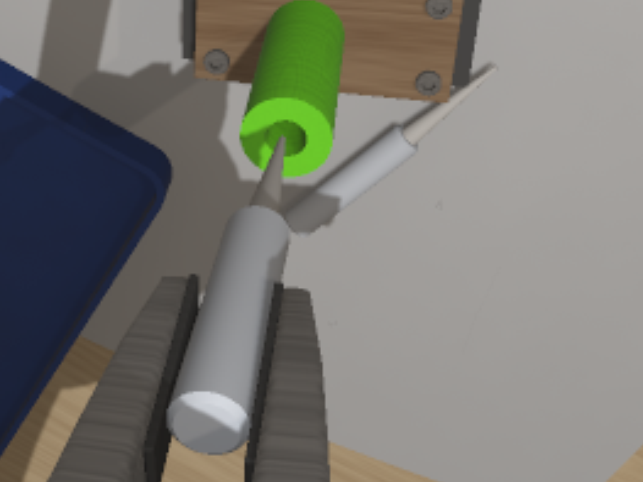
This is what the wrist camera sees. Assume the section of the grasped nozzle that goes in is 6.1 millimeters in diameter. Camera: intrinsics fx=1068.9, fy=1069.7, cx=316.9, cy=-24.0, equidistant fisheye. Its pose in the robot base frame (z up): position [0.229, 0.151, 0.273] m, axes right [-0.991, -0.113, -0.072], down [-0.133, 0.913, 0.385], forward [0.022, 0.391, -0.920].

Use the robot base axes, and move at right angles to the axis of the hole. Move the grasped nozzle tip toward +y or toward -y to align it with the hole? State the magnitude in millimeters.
6 mm +y
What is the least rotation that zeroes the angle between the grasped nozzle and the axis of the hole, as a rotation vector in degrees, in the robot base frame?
[-6, -1, 0]
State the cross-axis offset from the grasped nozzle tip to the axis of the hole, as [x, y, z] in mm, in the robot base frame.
[-0.3, 6.2, 0.0]
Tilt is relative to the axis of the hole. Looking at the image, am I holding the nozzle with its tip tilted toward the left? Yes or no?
No
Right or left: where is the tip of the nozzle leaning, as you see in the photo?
right
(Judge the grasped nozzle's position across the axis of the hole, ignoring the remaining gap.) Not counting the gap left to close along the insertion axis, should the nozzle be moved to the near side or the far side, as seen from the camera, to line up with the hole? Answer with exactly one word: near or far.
far
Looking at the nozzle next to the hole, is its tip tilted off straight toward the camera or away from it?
Its tip is tilted off away from the camera.
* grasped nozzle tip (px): (282, 139)
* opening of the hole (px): (286, 138)
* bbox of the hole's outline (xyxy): [265, 120, 307, 156]
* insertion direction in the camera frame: [0.07, -0.39, 0.92]
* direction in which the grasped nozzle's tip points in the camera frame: [0.08, -0.29, 0.95]
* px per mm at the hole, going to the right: 5.1
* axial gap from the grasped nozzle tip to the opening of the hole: 10 mm
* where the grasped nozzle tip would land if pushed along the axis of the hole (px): (287, 111)
